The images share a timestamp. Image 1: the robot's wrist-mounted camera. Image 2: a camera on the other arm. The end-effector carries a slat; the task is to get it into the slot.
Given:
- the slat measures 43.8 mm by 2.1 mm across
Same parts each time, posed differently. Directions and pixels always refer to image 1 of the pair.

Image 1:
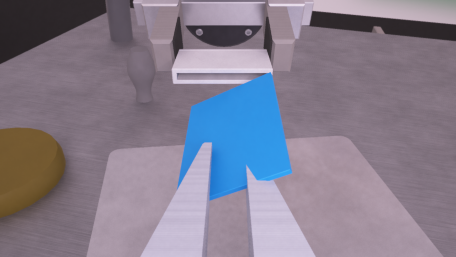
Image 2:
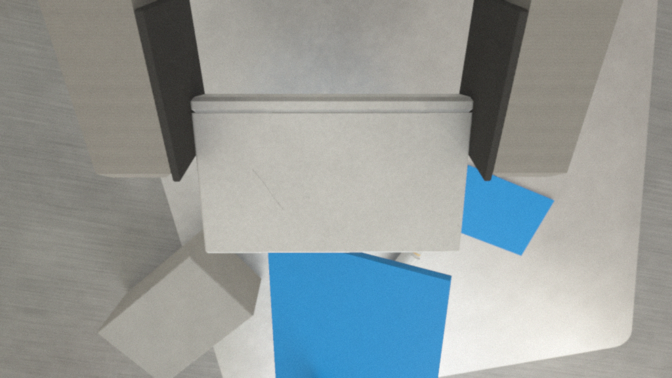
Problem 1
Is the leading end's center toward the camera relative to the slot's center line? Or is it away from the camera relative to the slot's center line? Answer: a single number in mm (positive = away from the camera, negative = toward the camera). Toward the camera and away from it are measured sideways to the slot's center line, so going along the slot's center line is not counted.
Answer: 5.8

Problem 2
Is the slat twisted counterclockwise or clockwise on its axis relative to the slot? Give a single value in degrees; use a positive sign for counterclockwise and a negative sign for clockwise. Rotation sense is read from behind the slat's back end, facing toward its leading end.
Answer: 27

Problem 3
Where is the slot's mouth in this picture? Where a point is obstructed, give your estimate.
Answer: (222, 76)

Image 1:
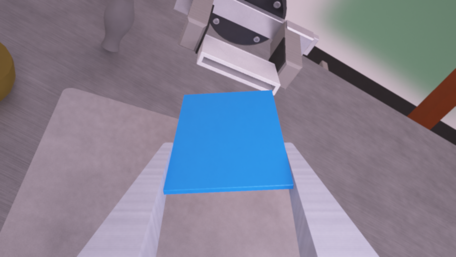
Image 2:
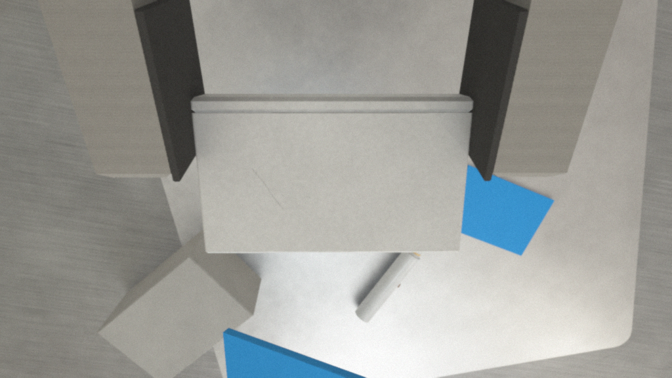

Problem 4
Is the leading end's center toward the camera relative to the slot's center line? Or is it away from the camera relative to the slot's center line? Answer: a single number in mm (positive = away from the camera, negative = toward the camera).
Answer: -3.1

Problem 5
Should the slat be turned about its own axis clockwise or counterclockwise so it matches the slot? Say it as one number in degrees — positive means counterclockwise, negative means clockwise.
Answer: -28

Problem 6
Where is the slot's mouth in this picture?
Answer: (239, 74)

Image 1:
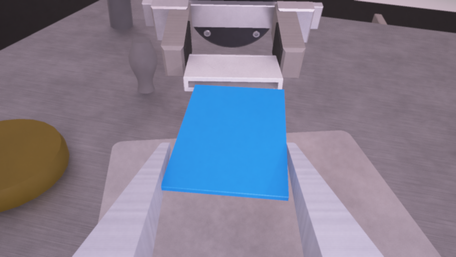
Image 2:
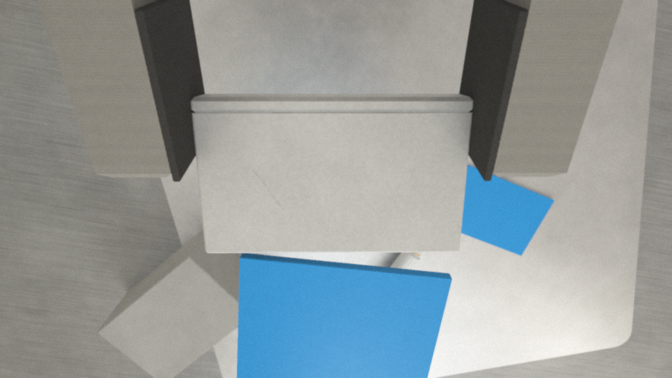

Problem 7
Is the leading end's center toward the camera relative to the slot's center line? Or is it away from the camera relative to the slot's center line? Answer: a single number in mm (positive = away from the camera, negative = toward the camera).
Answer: -0.3

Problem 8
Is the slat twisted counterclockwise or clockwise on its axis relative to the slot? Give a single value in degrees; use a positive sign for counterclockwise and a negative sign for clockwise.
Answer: 1

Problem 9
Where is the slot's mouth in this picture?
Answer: (233, 85)

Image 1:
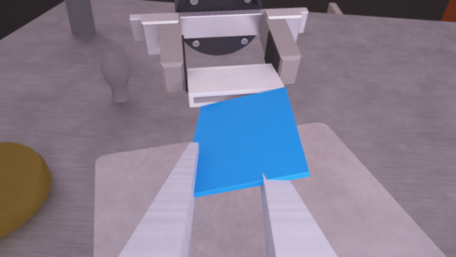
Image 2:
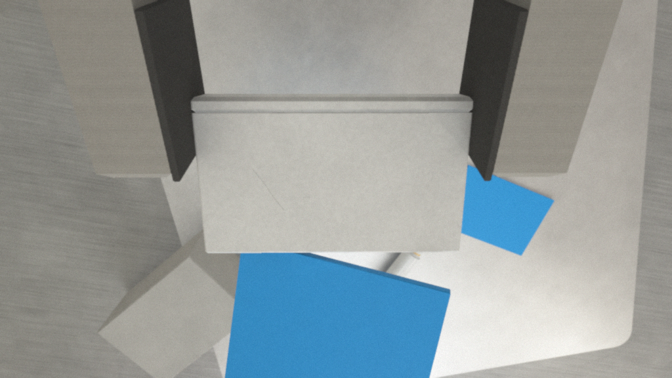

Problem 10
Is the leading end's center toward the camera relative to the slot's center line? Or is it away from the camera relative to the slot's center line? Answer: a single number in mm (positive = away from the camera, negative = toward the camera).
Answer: -0.8

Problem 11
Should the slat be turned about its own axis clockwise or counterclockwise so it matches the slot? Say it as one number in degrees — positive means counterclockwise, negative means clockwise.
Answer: -15

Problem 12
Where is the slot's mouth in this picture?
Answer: (237, 97)

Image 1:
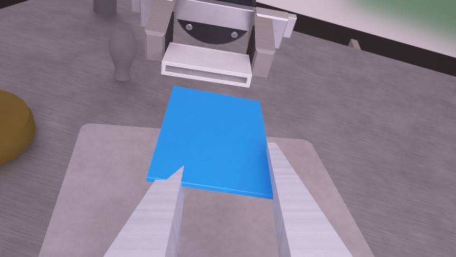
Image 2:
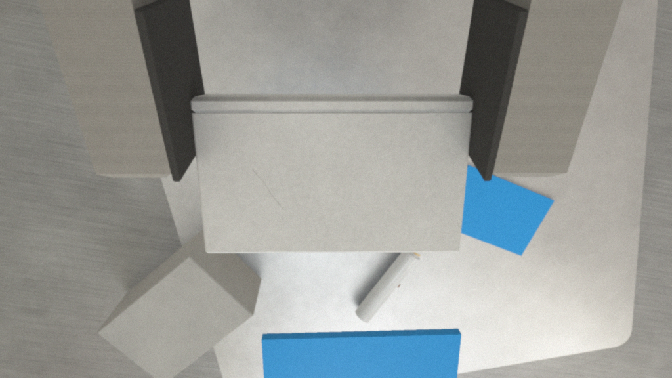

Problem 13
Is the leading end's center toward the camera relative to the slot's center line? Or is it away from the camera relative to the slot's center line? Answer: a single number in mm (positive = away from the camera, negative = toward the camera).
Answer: 0.6

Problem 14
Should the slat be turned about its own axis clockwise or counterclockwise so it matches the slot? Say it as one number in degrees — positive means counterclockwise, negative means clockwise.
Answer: 2

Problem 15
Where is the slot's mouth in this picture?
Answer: (206, 74)

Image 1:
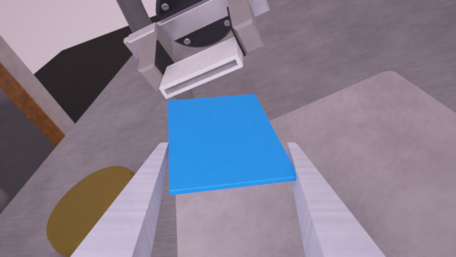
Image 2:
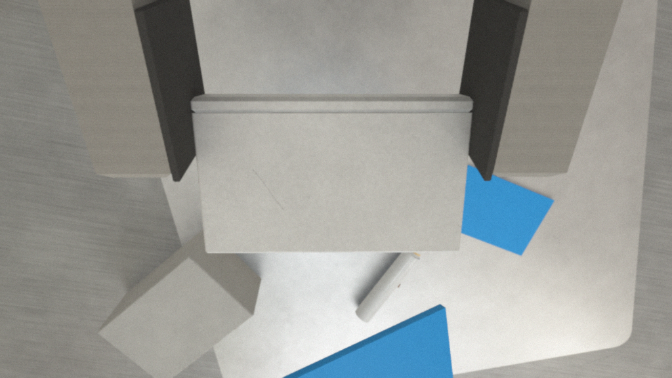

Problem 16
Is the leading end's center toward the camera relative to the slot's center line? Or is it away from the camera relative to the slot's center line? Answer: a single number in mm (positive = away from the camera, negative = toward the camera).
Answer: -2.0

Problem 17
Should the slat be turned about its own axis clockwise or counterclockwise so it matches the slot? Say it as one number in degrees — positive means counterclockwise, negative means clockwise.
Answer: 25

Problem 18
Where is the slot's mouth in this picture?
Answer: (200, 77)
